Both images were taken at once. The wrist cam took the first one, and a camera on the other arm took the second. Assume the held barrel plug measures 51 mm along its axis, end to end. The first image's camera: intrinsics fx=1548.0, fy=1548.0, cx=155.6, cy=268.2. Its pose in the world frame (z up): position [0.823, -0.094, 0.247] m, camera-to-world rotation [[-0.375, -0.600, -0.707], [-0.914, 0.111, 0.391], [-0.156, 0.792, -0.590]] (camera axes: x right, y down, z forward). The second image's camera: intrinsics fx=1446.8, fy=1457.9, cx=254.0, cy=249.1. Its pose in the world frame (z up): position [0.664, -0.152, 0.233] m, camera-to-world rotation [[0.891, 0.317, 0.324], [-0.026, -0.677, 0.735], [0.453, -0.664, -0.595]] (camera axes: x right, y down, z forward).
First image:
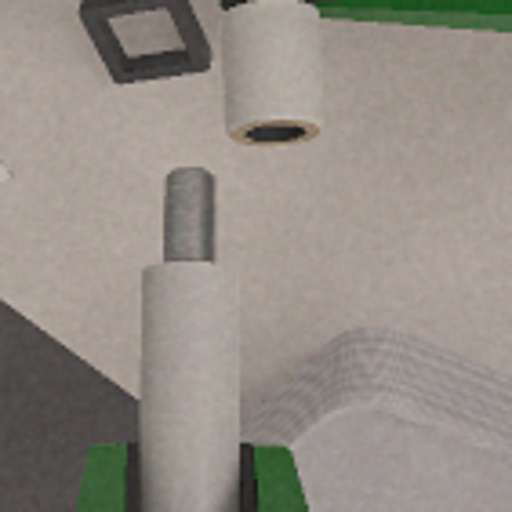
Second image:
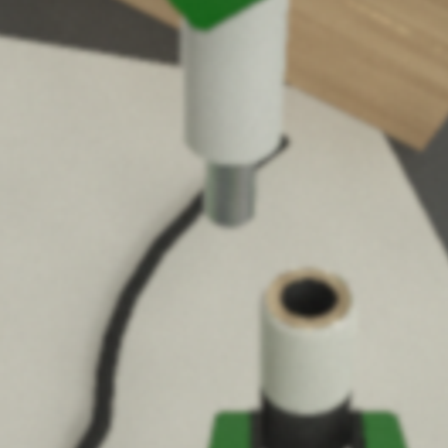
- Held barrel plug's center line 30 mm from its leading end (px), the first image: (189, 454)
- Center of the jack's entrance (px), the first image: (275, 133)
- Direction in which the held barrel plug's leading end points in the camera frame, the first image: [0.01, -0.97, 0.22]
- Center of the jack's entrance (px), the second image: (308, 298)

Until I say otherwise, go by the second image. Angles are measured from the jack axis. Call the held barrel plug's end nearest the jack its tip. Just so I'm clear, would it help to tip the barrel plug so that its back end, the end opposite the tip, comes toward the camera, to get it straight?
Yes

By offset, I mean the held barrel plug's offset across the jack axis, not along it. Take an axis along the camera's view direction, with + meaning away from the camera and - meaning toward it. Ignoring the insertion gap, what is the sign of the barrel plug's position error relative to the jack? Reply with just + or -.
+

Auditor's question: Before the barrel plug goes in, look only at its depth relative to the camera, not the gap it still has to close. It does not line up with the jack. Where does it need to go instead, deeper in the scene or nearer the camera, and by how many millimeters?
Nearer the camera, 12.1 mm
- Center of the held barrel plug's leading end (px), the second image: (229, 217)
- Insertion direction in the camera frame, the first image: [-0.03, -0.98, 0.21]
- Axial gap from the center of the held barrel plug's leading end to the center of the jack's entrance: 0.2 mm
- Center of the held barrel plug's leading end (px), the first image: (190, 171)
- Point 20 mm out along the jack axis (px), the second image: (314, 143)
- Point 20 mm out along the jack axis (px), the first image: (285, 333)
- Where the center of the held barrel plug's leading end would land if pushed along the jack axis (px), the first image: (190, 169)
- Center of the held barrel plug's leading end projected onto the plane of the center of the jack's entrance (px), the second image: (229, 218)
